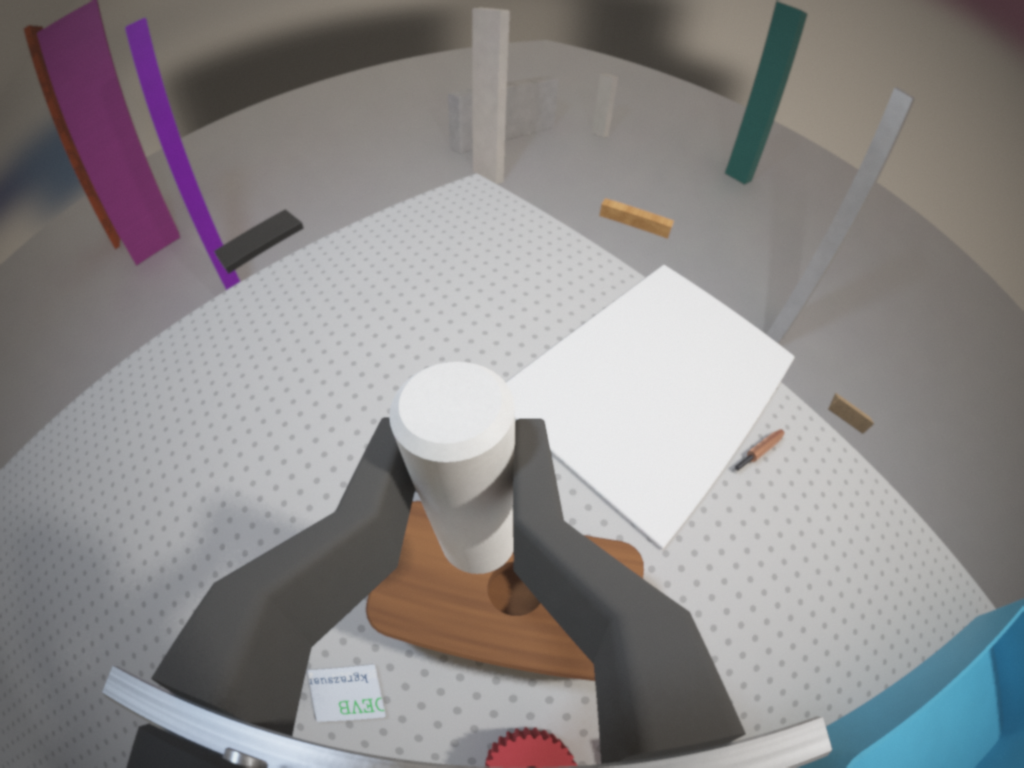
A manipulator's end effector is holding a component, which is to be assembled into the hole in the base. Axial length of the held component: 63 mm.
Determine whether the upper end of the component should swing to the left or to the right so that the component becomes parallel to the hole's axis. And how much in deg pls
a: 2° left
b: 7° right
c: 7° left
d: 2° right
d

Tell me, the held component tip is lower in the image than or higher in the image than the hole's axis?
Higher

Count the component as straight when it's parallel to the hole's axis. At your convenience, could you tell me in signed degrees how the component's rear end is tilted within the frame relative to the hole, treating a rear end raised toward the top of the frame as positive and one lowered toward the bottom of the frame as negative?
+5°

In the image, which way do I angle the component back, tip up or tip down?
Tip up
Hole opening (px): (516, 588)
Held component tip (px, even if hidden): (478, 540)
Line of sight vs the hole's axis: 9°
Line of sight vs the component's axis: 21°

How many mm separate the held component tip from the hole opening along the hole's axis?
Hard to tell when looking along the axis: roughly 28 to 46 mm. A side view would help.
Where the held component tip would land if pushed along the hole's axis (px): (483, 569)
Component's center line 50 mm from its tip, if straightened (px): (466, 466)
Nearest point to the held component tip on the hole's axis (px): (521, 565)
